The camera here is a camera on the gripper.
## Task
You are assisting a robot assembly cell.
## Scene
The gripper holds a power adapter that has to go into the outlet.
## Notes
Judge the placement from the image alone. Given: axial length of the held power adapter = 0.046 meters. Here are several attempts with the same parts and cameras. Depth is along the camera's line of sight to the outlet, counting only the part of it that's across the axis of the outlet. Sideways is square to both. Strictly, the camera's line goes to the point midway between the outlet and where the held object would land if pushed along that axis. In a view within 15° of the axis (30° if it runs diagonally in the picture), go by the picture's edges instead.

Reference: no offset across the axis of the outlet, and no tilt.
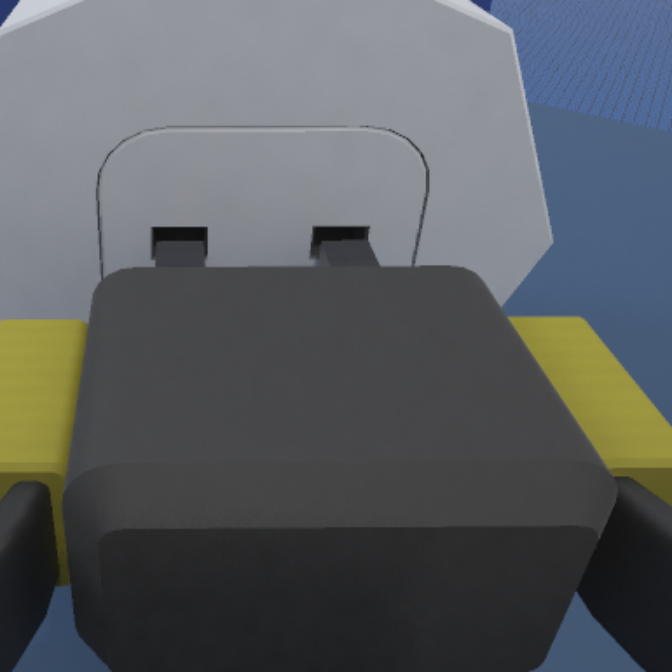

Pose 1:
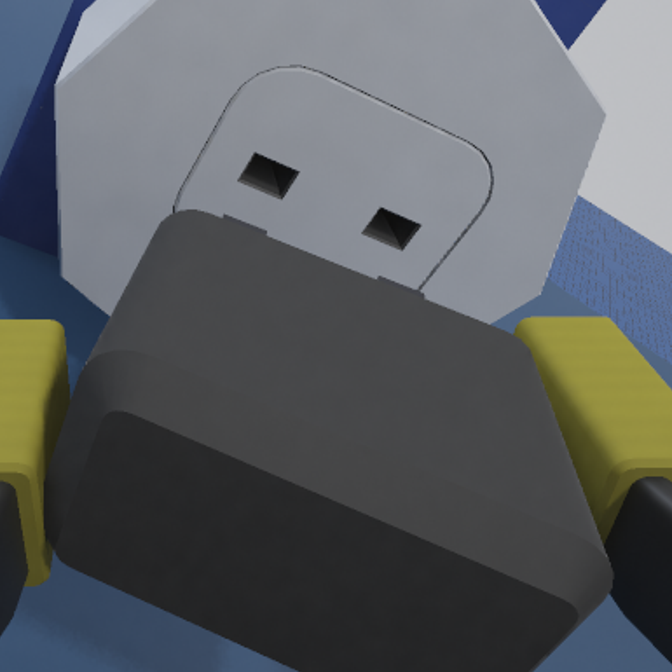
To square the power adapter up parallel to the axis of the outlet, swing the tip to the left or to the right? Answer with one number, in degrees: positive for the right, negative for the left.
-11

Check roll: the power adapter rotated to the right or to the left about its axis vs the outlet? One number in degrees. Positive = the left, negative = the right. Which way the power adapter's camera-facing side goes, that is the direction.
+9

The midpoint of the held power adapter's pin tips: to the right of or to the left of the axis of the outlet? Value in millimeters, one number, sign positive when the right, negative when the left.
-4.8

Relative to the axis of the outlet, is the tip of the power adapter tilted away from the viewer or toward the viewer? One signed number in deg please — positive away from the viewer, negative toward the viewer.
+9

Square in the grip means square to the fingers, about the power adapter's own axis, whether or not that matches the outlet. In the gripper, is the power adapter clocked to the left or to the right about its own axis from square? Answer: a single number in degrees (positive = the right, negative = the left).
+18

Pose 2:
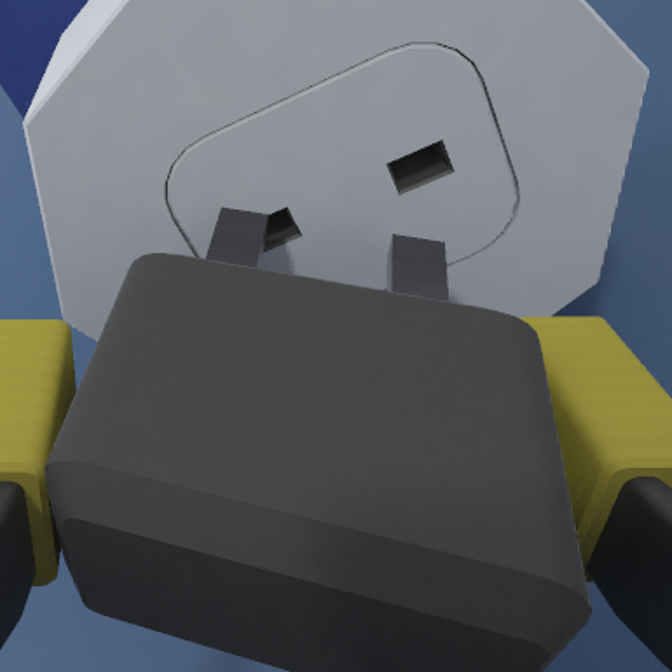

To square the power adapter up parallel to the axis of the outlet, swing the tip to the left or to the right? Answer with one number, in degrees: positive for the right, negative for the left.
-18

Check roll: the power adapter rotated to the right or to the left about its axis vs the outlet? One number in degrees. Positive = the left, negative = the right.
-27

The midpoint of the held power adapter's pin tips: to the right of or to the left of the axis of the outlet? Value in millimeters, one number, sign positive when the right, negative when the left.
-3.4

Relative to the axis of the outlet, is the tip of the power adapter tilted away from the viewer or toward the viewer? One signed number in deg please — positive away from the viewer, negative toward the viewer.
-3

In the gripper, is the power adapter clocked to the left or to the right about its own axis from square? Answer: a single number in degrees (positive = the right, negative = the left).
-1
